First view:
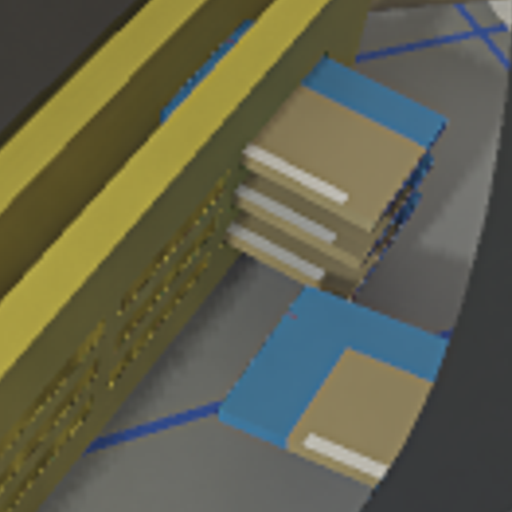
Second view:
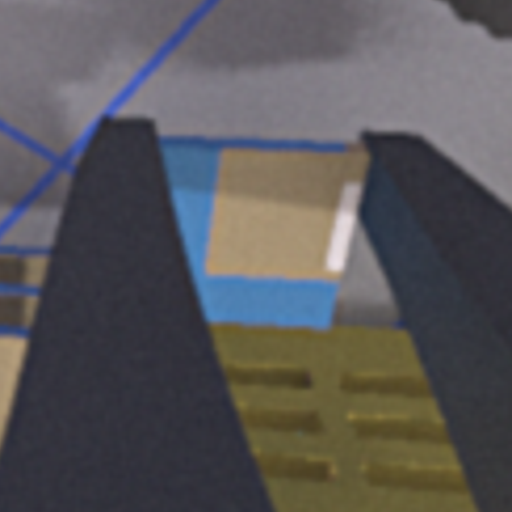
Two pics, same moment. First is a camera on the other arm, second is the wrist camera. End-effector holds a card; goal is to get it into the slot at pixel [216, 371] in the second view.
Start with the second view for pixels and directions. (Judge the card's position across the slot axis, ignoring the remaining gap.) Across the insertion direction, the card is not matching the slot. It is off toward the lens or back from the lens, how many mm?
Toward the lens, 4 mm.

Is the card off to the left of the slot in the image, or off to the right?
It's off to the right.

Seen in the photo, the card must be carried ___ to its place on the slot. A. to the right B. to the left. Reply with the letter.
B

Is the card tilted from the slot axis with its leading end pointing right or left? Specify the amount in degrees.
left, 1 deg

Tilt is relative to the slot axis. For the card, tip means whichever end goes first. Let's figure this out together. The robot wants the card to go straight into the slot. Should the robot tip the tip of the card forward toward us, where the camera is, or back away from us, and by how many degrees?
Forward toward us, 10 degrees.

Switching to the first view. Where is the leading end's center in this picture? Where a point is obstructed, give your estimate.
[262, 349]

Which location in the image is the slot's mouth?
[161, 317]

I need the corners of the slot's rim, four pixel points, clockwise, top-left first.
[211, 249], [207, 266], [108, 389], [111, 372]

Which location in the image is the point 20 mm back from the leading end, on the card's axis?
[406, 409]

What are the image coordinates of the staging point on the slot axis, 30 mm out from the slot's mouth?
[361, 430]

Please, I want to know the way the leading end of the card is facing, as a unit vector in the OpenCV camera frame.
[-0.81, -0.37, 0.45]

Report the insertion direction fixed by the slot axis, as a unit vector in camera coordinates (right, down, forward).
[-0.81, -0.49, 0.31]

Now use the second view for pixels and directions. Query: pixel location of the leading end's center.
[232, 316]

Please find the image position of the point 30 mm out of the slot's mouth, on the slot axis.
[236, 198]

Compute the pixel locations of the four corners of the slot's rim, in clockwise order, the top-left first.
[123, 355], [307, 369], [312, 388], [125, 374]

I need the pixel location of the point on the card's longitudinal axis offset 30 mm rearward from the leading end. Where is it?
[258, 155]

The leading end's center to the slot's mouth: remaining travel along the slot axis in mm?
15 mm

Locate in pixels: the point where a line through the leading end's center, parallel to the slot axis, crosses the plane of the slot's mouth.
[222, 397]

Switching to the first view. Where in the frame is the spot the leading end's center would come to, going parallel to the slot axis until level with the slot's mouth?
[165, 295]

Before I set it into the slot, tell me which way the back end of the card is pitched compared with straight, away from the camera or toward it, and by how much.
Toward the camera by 8°

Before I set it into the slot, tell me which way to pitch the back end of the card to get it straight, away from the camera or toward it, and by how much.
Away from the camera by 8°
